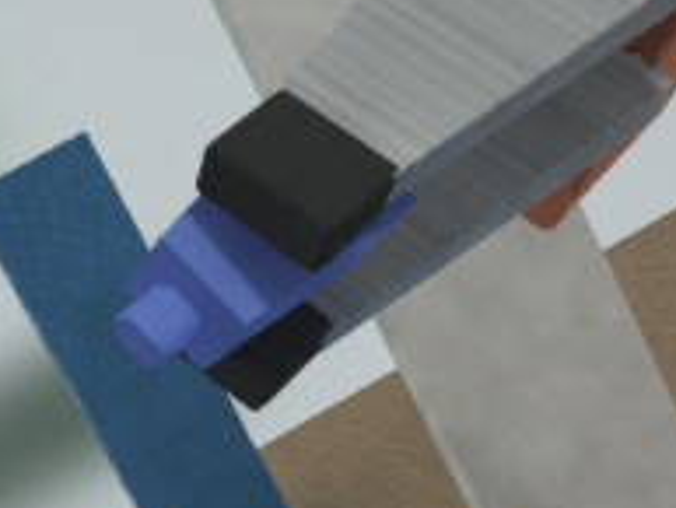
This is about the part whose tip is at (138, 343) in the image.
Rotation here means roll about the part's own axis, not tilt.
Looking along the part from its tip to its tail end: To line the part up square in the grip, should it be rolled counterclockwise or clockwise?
counterclockwise
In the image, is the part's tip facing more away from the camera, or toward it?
toward
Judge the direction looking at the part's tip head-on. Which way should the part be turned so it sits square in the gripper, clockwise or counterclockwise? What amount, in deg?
15° counterclockwise
